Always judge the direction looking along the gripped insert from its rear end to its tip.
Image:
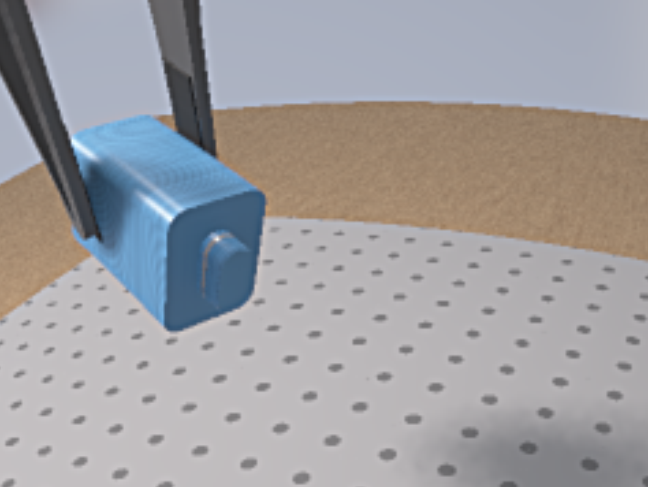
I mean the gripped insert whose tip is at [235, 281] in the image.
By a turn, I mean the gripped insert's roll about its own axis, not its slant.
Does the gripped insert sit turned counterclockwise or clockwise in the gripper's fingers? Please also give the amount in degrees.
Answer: 13° counterclockwise
